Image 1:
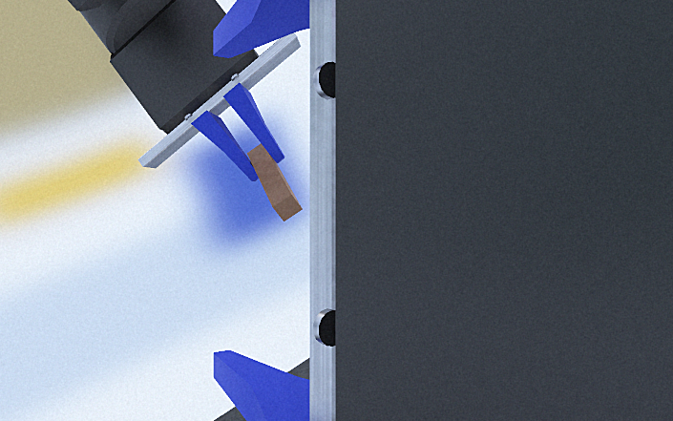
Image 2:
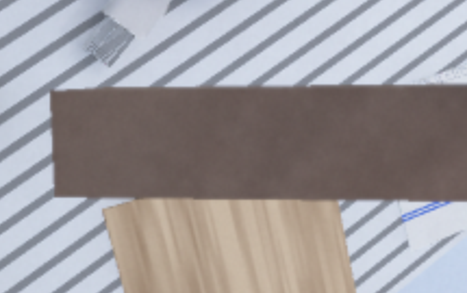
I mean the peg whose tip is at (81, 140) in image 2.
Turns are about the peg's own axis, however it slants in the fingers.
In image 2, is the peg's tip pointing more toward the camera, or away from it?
away

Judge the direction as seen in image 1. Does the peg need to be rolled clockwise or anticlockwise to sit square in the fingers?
anticlockwise

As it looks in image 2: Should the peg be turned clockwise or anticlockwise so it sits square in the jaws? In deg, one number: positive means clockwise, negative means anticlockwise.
4

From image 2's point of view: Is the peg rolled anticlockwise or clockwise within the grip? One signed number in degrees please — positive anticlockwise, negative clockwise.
4
